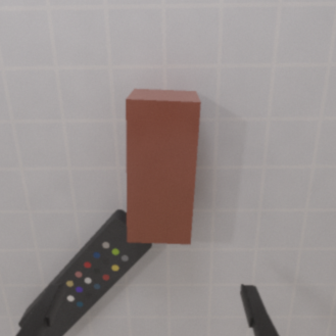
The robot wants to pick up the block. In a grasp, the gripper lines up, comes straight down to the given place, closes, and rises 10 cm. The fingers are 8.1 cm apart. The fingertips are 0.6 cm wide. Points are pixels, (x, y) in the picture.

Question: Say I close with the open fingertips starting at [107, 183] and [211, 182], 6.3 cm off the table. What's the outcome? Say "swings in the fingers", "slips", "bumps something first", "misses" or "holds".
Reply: misses
